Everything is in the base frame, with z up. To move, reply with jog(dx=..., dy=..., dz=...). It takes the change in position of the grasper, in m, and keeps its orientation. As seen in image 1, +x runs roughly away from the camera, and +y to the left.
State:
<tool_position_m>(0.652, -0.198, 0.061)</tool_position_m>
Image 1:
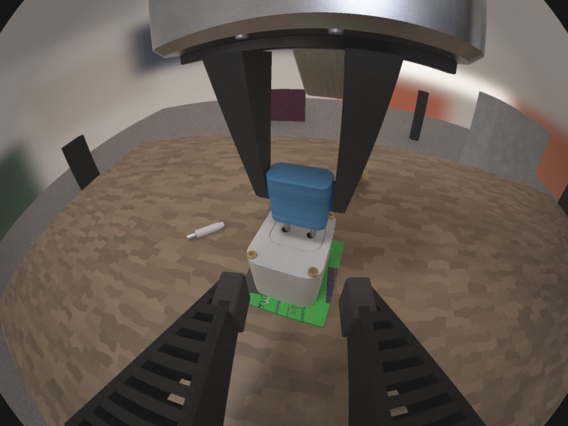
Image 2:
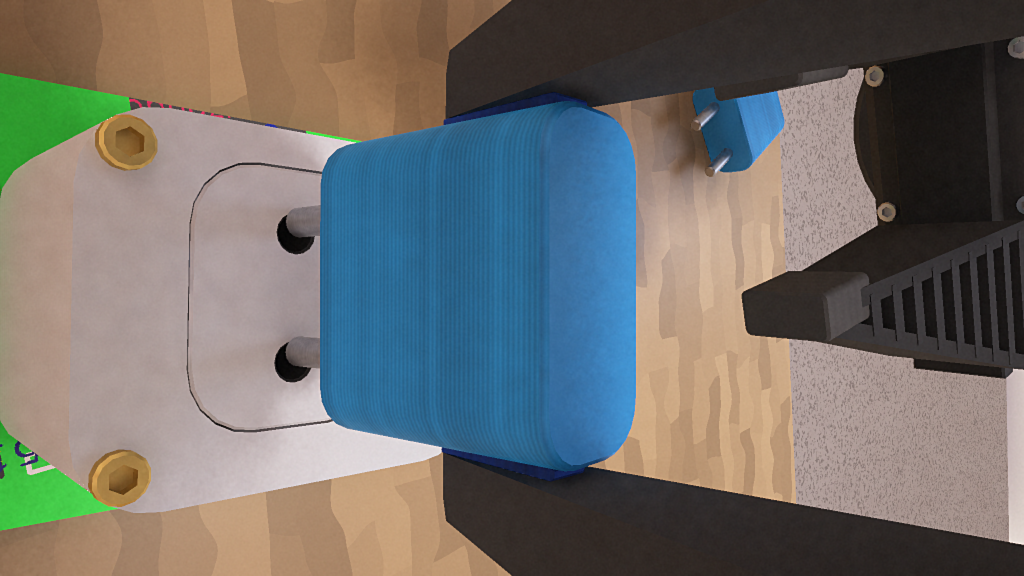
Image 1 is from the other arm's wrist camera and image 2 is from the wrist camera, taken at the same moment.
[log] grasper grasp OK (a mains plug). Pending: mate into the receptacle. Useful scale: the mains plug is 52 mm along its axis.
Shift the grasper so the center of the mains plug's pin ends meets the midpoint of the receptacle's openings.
jog(dx=0.001, dy=0.001, dz=0.000)
